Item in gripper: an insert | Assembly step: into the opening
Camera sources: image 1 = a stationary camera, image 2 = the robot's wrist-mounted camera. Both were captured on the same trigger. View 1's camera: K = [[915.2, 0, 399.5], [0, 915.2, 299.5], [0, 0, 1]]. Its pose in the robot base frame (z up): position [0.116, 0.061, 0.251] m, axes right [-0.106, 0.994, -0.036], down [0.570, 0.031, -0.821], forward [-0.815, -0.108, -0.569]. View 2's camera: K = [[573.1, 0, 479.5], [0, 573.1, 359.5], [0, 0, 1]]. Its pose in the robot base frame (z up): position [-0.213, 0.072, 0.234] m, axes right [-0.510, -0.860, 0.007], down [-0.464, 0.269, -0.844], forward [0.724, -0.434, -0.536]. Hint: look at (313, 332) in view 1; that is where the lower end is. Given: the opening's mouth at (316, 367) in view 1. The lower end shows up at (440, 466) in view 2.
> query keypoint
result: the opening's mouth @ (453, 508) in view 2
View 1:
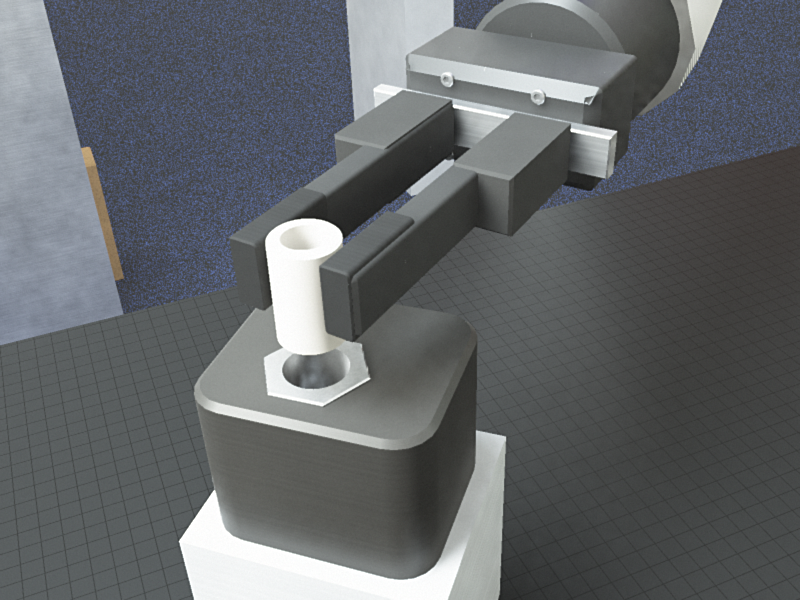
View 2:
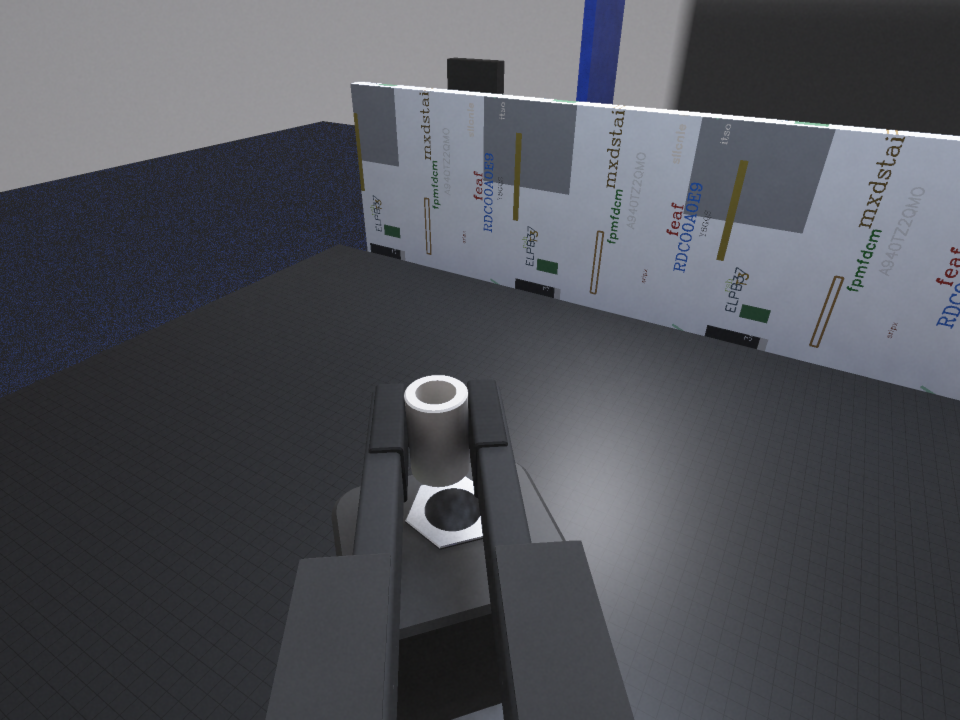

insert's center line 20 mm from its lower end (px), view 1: (307, 272)
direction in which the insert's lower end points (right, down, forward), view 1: [0.02, 0.82, 0.58]
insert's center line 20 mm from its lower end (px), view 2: (437, 419)
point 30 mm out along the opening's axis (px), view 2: (451, 442)
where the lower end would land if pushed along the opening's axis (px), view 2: (442, 501)
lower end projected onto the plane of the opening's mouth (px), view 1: (318, 378)

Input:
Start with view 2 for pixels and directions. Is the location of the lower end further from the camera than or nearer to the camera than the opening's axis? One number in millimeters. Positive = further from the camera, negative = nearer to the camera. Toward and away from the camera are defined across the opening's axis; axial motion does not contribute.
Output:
+4

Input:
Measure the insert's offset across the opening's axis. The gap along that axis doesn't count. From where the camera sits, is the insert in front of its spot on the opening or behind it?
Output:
behind

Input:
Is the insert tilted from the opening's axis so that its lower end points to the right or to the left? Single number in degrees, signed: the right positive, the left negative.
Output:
+1
